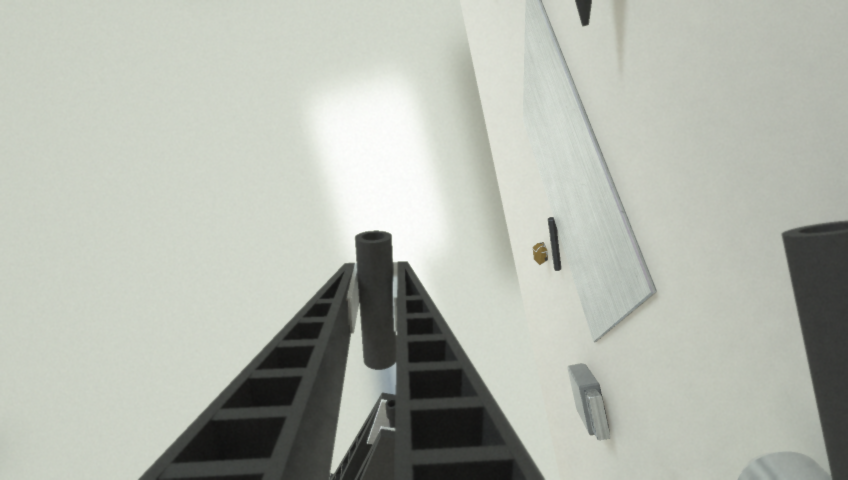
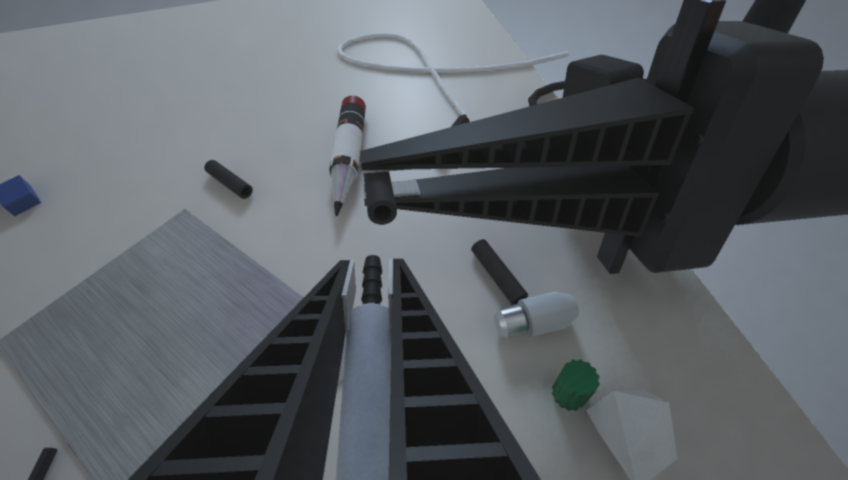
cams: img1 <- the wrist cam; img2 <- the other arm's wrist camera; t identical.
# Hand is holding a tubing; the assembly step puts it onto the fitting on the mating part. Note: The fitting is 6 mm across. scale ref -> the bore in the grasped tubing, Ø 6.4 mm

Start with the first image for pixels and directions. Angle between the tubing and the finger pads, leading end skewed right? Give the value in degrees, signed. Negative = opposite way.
0
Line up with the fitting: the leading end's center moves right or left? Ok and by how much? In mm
0.3 mm left
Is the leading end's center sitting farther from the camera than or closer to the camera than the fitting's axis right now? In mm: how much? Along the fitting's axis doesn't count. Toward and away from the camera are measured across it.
2.8 mm closer
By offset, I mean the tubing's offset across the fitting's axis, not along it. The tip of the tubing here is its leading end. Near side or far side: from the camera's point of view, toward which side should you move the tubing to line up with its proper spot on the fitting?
Far side
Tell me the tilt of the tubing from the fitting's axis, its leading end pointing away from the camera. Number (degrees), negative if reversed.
-3
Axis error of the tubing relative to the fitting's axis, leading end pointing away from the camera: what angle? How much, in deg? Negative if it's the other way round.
-3
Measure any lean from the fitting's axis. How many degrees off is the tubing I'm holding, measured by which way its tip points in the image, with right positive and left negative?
-11°
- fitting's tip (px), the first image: (392, 403)
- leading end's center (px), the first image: (380, 360)
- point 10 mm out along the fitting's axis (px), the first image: (385, 381)
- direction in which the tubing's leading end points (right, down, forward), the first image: [0.01, 0.94, 0.35]
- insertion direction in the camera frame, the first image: [0.17, 0.88, 0.44]
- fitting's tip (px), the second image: (372, 259)
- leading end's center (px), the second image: (382, 213)
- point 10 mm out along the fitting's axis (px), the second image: (373, 235)
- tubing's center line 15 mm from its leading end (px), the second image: (379, 190)
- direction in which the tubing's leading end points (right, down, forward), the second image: [0.16, 0.60, -0.78]
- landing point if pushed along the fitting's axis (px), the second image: (381, 261)
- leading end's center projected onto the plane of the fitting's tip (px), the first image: (394, 409)
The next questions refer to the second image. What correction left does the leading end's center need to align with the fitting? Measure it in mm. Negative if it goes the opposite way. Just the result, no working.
+2.8
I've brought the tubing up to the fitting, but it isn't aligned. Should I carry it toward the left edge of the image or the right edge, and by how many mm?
The left edge, 2.8 mm
